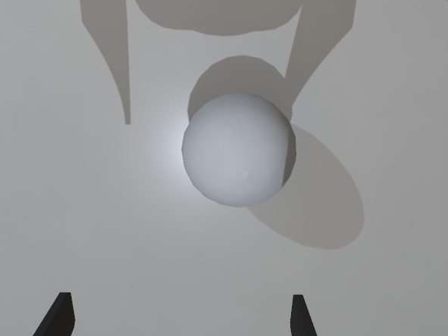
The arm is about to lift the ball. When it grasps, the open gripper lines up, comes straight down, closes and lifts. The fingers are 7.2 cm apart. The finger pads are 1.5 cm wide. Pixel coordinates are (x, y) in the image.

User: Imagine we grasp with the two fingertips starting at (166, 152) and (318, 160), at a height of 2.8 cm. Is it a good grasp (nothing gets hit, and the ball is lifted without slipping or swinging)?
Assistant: Yes
